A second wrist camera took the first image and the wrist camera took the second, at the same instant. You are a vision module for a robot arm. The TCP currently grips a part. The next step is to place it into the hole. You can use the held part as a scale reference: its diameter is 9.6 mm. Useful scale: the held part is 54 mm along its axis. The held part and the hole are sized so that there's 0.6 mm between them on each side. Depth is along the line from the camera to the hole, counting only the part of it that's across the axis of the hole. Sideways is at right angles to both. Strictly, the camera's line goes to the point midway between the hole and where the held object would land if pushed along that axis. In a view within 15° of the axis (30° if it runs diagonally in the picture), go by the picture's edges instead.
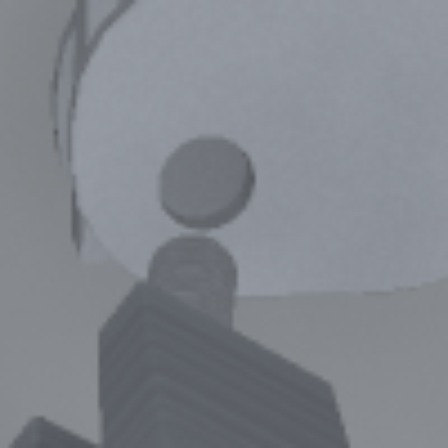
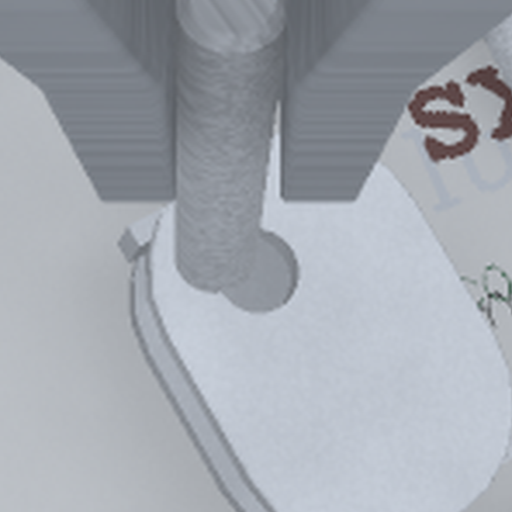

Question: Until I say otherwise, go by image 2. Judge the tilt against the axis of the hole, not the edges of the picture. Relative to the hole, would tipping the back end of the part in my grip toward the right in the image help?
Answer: Yes
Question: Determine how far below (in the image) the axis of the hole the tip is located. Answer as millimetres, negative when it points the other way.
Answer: 1.1
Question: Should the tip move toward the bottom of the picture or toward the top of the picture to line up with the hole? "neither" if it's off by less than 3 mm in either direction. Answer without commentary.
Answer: neither
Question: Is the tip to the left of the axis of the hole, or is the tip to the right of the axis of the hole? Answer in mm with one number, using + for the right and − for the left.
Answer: -7.2
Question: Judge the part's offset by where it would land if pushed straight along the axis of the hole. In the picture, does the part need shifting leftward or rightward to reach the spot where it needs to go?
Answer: It needs shifting rightward.
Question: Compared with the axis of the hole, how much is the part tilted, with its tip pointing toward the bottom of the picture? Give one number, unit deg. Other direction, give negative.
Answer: 11
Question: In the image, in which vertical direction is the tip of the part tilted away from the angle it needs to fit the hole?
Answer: Down
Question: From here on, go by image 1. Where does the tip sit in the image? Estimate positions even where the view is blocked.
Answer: (193,271)
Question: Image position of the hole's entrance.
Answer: (206,183)
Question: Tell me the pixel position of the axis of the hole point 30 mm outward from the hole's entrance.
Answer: (267,283)
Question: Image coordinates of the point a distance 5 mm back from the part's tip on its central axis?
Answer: (190,290)
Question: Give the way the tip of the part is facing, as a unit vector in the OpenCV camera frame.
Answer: [0.16, -0.52, 0.84]
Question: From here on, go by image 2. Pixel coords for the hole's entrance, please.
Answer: (257,270)
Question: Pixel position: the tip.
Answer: (214,259)
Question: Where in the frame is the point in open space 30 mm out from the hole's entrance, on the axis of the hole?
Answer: (324,207)
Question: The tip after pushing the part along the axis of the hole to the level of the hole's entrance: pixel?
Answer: (199,276)
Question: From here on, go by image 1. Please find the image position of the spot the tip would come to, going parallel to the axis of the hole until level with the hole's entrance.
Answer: (178,242)
